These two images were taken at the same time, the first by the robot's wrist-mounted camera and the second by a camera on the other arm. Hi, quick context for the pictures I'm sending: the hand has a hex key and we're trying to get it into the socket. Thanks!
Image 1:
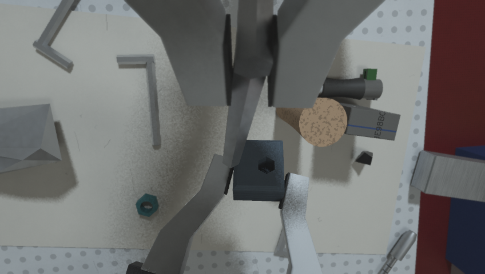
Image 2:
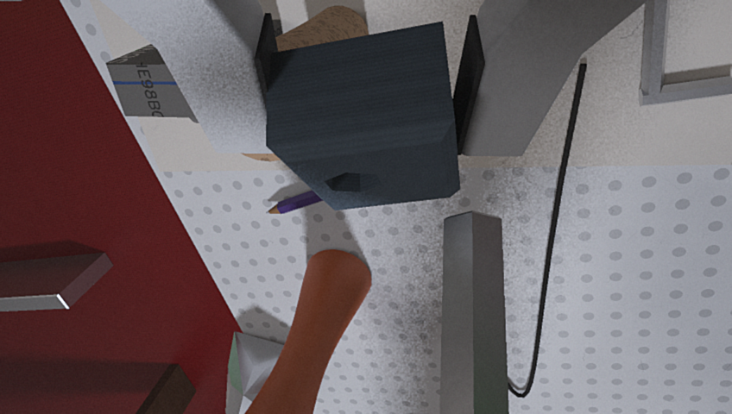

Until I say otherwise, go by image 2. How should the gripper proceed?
Swing the hex key's back end 7 degrees to the right and 9 degrees further from the camera, pivoting on its tip. Move the hex key 16.5 mm to the left and 3.3 mm further from the camera. Then guide it straight in.
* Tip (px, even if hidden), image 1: [230, 159]
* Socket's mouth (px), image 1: [266, 165]
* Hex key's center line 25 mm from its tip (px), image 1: [234, 141]
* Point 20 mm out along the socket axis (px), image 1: [269, 145]
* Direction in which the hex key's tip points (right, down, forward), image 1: [-0.09, 0.34, 0.93]
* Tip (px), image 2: [472, 222]
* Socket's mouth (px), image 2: [353, 182]
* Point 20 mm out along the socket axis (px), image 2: [359, 318]
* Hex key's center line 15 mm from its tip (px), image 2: [473, 334]
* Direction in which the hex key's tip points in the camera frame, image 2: [0.09, -0.90, 0.43]
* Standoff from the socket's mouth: 8.4 mm
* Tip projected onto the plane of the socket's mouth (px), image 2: [465, 165]
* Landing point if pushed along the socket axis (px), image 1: [231, 167]
